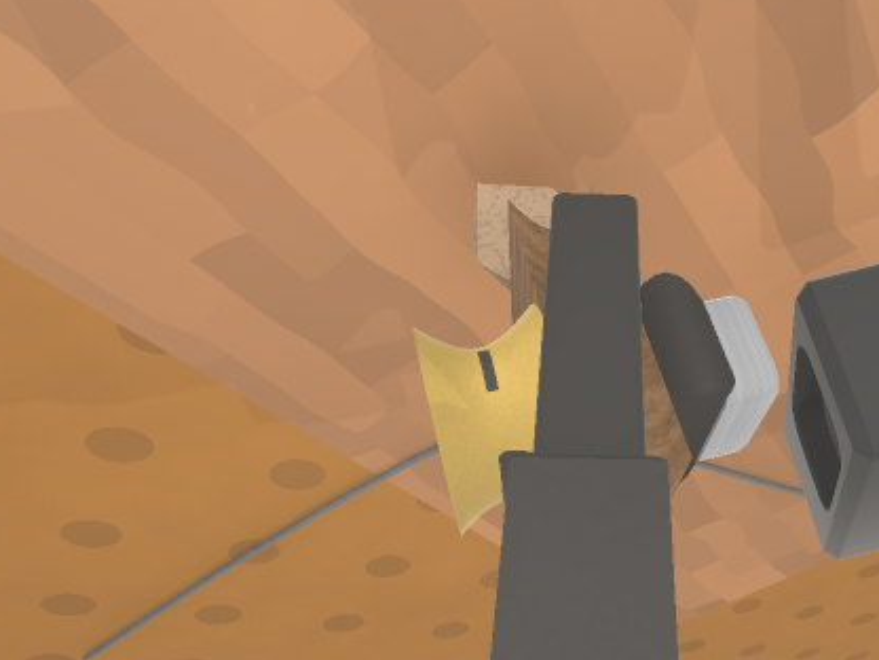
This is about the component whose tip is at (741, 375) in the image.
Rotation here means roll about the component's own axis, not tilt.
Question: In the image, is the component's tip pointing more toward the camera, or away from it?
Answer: Away
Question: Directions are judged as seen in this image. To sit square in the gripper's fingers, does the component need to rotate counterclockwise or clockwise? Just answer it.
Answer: Counterclockwise
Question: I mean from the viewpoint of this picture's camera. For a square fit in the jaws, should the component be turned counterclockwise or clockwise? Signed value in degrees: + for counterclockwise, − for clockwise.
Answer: 10.2
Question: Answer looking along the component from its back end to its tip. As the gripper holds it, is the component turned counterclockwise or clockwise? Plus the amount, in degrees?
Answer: 10.2 degrees clockwise
